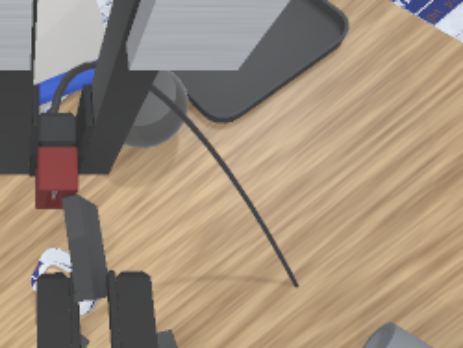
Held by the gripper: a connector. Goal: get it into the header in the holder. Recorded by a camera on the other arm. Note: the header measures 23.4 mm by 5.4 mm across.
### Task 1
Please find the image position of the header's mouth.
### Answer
[54, 200]
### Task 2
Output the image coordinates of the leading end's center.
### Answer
[80, 201]
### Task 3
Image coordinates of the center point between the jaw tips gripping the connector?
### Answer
[91, 273]
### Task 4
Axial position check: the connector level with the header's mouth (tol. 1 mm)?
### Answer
yes
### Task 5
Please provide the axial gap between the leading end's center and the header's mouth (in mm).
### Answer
0.8
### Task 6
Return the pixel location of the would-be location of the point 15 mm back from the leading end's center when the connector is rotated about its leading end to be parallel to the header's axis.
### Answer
[82, 250]
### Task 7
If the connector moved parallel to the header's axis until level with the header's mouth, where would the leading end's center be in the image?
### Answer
[80, 198]
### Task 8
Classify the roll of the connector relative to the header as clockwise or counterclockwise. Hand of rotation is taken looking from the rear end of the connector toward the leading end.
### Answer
counterclockwise
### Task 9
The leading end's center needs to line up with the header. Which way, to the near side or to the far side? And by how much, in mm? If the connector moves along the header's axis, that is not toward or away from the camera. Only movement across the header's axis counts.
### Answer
Unclear from this view: probably between 7.0 mm to the near side and 5.0 mm to the far side. A closer look or another angle would help.
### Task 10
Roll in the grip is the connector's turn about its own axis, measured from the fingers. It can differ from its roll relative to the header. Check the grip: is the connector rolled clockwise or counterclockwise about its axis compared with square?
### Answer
counterclockwise
